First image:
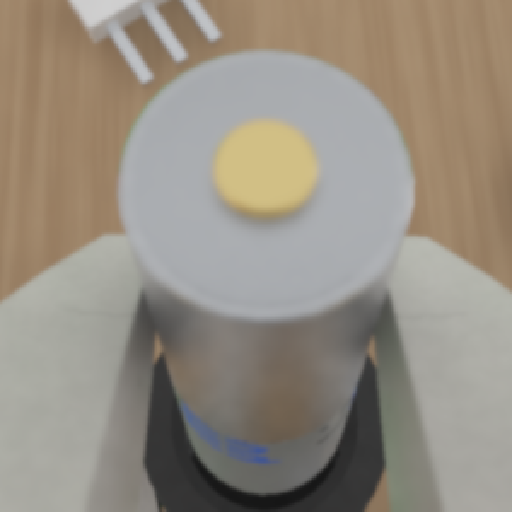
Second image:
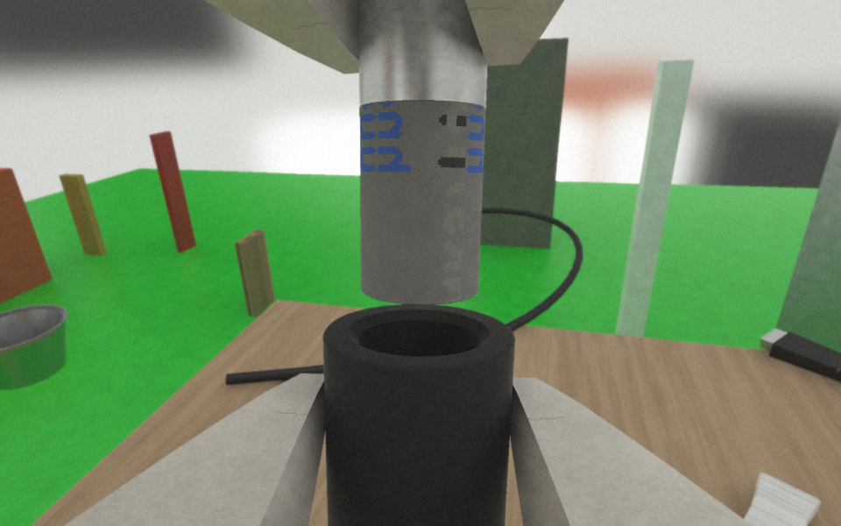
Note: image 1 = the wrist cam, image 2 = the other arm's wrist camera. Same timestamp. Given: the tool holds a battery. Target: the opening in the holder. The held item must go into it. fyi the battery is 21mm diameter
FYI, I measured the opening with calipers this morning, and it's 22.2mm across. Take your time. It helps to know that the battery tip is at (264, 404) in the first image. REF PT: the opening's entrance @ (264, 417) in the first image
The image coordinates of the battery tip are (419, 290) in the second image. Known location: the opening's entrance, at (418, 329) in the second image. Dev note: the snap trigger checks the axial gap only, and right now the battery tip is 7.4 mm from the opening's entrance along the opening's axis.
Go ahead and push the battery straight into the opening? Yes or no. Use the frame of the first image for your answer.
Yes. It's lined up and straight, so slide it straight in.
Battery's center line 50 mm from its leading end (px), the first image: (265, 271)
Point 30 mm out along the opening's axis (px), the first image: (264, 357)
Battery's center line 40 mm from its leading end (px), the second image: (423, 53)
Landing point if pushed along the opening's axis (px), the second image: (418, 329)
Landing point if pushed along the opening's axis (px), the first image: (264, 417)
